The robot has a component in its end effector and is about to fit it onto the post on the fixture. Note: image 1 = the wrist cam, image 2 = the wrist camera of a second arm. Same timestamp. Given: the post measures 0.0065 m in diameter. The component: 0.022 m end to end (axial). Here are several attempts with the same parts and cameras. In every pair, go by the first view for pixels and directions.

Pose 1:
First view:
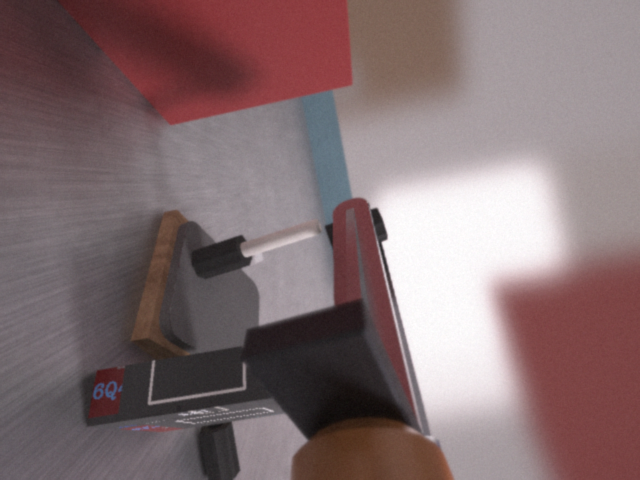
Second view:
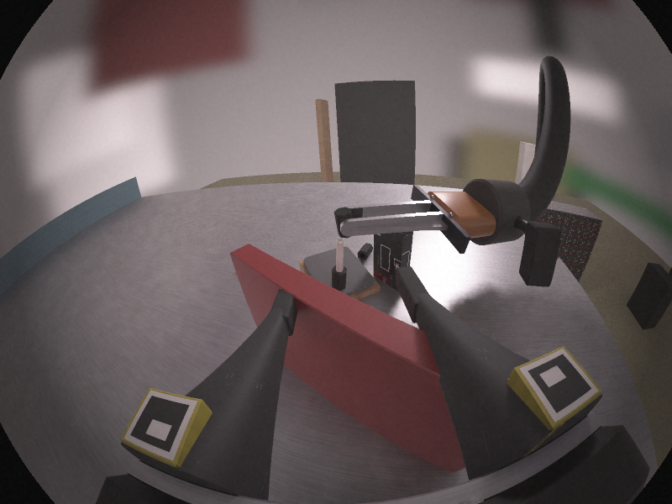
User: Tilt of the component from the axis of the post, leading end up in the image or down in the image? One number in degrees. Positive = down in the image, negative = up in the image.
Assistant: 1.9
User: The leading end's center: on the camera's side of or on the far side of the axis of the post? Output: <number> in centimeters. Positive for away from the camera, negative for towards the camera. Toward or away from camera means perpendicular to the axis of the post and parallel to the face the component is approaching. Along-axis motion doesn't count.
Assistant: -0.30
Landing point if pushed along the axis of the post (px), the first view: (323, 243)

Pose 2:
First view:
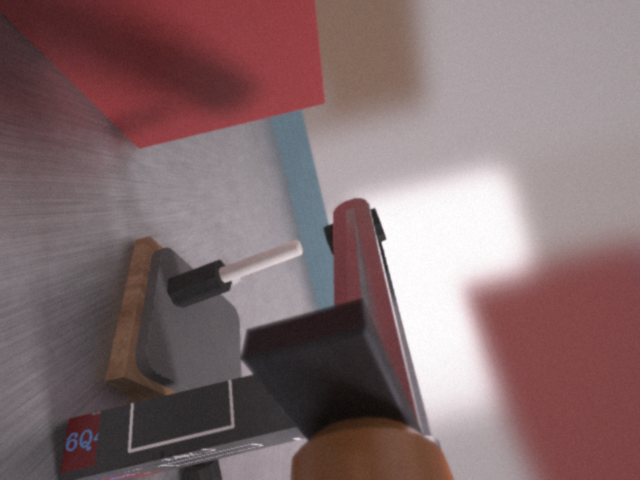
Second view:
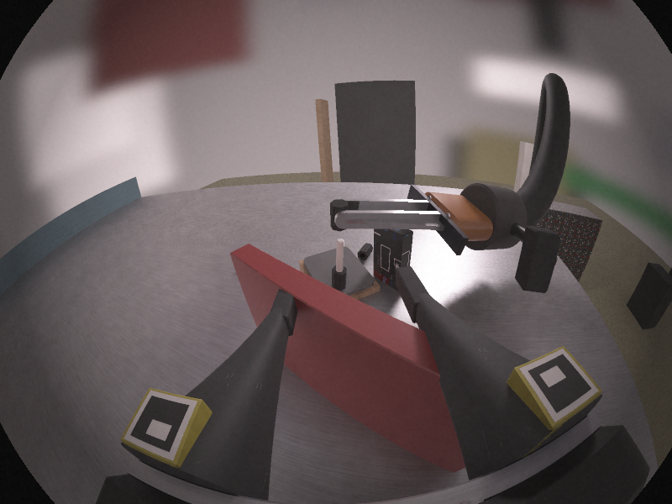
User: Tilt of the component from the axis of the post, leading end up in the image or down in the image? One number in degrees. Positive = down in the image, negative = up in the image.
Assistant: 0.0
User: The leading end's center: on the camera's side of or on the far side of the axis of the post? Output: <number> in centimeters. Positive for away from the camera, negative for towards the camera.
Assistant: 0.23
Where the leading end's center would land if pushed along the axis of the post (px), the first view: (303, 251)

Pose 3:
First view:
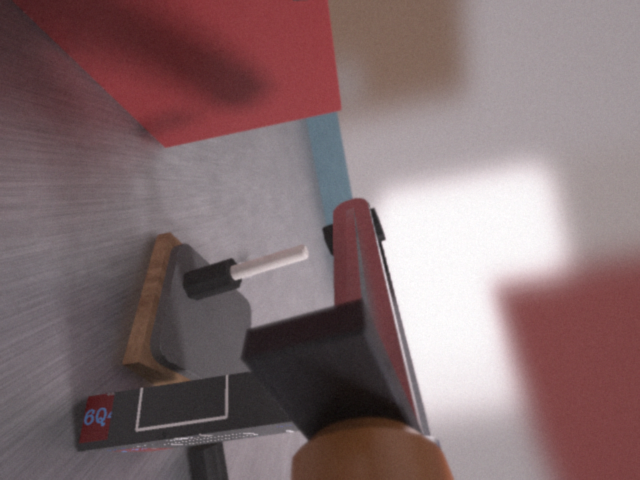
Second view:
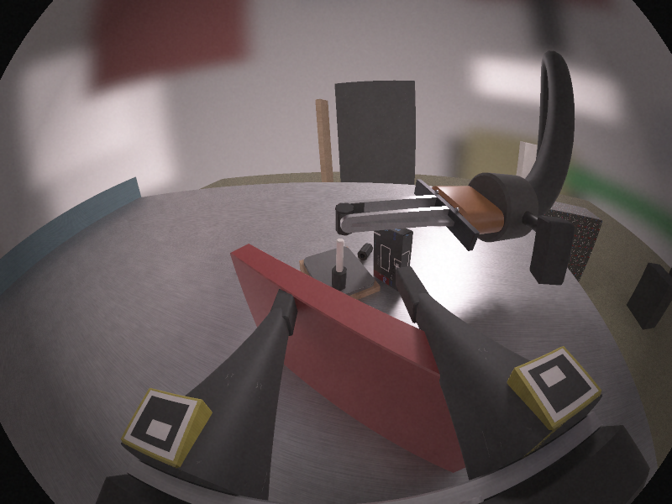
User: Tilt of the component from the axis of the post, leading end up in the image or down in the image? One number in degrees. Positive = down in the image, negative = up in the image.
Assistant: 3.6
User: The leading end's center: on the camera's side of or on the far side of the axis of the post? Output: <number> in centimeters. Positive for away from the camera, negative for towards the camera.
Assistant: -0.39
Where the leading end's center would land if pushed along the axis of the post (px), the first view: (303, 250)
